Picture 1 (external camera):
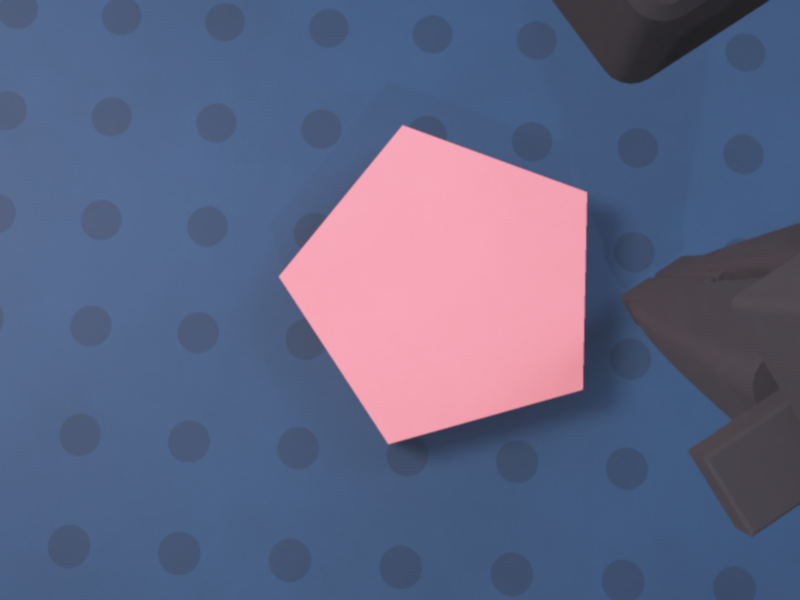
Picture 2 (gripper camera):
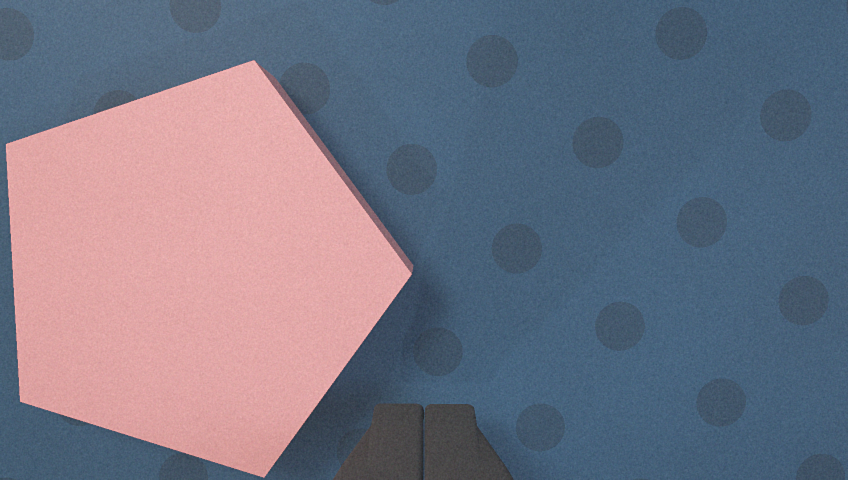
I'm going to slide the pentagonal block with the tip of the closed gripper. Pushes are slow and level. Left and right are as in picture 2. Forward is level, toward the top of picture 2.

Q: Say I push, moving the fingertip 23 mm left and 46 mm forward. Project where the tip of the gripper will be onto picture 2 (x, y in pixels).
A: [315, 208]

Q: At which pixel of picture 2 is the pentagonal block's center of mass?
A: [206, 270]

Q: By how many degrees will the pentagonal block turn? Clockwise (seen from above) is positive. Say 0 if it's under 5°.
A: -34

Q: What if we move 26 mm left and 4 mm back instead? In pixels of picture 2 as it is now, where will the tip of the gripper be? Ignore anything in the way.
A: [300, 443]
